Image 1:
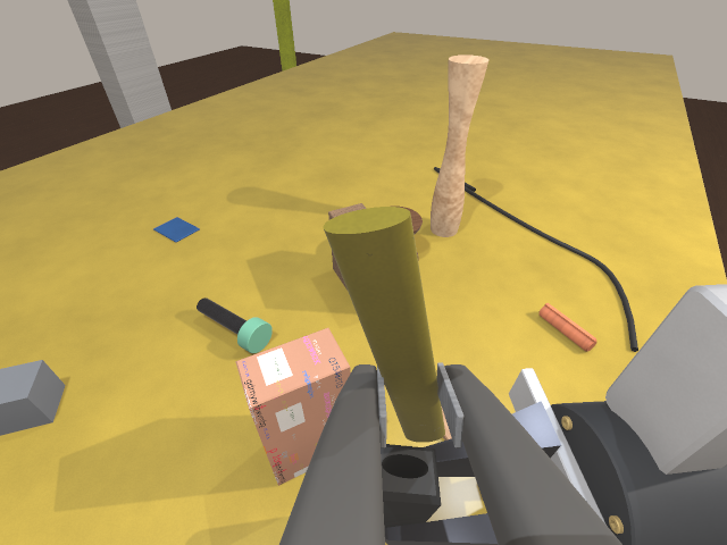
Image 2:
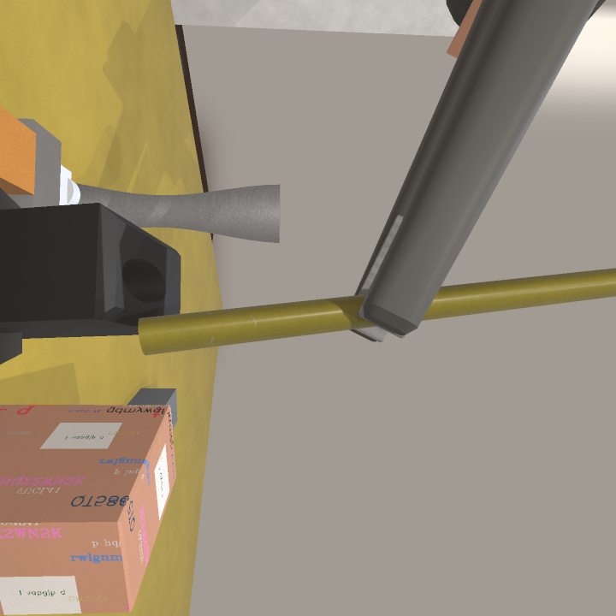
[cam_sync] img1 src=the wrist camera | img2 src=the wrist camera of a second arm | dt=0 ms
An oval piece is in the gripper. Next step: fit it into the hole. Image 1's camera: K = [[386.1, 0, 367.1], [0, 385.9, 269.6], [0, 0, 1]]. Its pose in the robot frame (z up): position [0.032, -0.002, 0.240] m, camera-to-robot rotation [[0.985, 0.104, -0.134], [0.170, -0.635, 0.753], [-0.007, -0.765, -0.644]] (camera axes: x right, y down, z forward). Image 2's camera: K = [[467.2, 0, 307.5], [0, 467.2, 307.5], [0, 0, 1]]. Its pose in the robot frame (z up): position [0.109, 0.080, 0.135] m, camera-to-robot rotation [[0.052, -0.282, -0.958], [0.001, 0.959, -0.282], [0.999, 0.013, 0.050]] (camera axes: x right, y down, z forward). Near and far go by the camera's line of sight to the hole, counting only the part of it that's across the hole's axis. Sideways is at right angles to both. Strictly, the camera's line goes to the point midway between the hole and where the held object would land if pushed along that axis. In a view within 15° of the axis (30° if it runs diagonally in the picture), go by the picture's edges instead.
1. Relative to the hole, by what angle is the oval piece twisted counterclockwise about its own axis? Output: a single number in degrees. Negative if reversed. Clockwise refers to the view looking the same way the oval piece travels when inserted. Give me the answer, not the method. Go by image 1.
1
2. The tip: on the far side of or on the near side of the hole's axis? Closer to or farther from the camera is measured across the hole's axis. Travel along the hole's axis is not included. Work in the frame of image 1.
Far side
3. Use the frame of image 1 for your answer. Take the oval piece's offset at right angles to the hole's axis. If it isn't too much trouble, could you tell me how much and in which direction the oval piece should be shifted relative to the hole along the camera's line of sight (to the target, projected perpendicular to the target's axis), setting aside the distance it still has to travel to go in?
11.9 mm toward the camera
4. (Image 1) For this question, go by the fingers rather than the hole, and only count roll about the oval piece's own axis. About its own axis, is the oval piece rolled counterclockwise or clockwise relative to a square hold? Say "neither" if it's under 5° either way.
neither
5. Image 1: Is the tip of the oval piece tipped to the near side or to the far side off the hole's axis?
Far side
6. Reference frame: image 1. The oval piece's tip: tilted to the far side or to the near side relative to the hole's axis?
Far side
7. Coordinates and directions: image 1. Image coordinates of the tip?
[424, 433]
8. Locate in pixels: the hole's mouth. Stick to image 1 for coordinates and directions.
[405, 466]
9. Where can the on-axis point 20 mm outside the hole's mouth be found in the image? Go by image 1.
[421, 438]
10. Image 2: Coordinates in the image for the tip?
[143, 337]
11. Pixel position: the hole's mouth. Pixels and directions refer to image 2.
[146, 281]
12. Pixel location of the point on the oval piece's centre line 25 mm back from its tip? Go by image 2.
[302, 318]
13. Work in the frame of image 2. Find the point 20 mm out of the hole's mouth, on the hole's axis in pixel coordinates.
[262, 276]
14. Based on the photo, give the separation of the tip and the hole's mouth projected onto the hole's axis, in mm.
3.1
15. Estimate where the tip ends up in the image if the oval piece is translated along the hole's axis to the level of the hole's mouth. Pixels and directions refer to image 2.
[124, 337]
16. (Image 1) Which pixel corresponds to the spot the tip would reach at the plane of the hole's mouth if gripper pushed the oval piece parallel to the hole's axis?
[422, 437]
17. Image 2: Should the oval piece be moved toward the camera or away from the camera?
away from the camera
